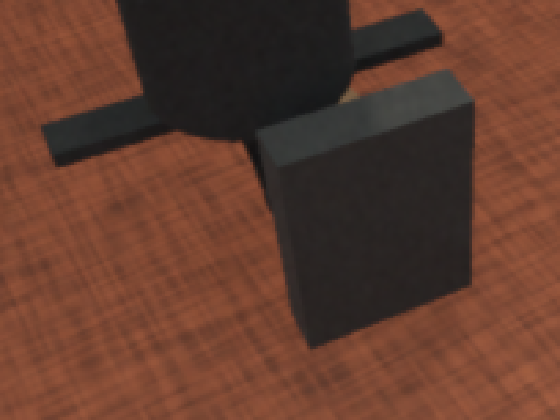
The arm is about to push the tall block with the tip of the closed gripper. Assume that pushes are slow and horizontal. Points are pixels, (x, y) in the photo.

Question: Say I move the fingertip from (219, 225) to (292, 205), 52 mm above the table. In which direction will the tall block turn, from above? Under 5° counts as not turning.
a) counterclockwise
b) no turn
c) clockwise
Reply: b
